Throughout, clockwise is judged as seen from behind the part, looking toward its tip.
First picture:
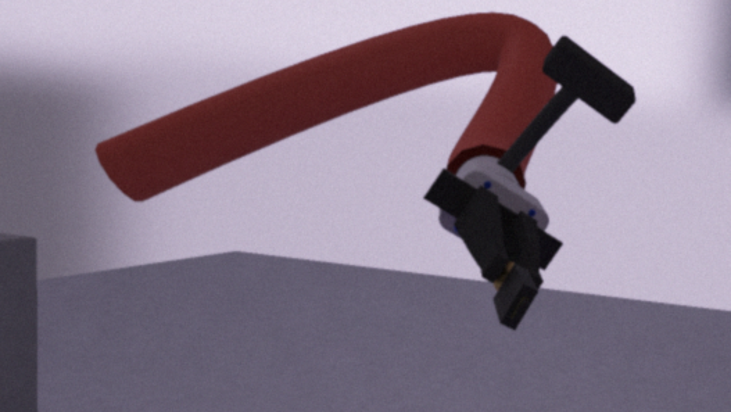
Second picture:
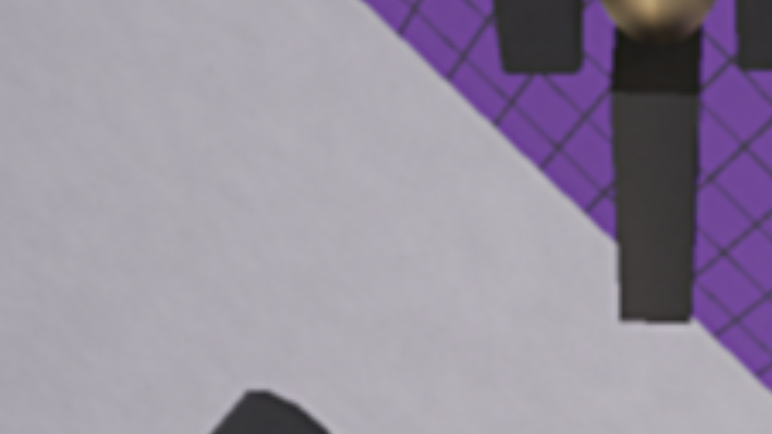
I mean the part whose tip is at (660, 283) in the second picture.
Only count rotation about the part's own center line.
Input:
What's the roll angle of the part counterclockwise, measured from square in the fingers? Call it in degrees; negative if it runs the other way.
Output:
-3
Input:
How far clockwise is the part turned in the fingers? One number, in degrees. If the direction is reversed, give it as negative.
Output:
3
